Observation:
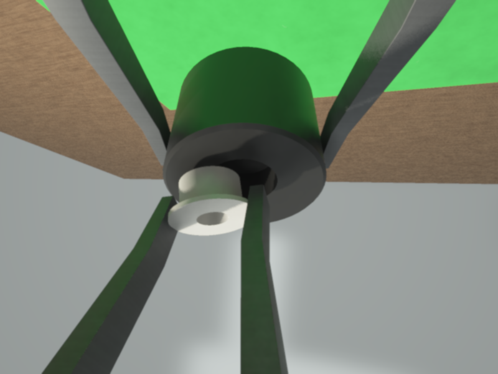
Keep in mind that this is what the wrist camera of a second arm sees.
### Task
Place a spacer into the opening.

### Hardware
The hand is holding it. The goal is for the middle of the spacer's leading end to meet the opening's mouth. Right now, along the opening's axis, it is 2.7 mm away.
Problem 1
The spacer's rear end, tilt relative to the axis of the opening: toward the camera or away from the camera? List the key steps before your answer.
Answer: If it were straight, the spacer would be seen about 53° from end-on
It's seen about 60° from end-on
Its rear end leans 60 - 53 = 7° away from the camera, so its leading end points toward the camera
So: Away
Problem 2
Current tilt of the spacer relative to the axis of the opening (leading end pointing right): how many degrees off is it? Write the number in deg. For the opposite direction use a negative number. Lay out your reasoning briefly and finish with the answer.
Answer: Leading end at (209,182)
10 mm back along its center line: (211,202)
If it were straight, that would be at (207,201)
The difference has a component of 3.6 px right
At about 2.31 px/mm, that's 3.6 / 2.31 = 1.6 mm
Its rear end leans asin(1.6 / 10) = 9° that way, so its leading end points left
So: -9
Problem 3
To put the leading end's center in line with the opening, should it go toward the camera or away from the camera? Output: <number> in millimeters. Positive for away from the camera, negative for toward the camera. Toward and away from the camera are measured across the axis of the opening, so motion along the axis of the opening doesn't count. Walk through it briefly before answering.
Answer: Leading end at (209,182), opening at (243,181)
Gap along the axis ≈ 2.7 mm
Pushed straight in, it lands at (210,178)
Its miss has a component of 1.5 px toward the camera
Scale that way ≈ 1.32 px/mm
Offset = 1.5 / 1.32 = 1.1 mm
So: 1.1
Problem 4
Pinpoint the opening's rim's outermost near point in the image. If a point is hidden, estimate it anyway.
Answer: (246,159)
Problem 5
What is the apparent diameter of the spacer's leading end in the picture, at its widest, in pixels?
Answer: 61 px
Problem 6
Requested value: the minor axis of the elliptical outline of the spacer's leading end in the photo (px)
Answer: 31 px
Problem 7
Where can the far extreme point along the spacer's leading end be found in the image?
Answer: (209,197)
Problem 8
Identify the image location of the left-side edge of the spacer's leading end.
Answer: (179,185)
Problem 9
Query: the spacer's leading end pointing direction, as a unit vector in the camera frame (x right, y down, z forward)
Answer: [-0.13, -0.87, 0.48]
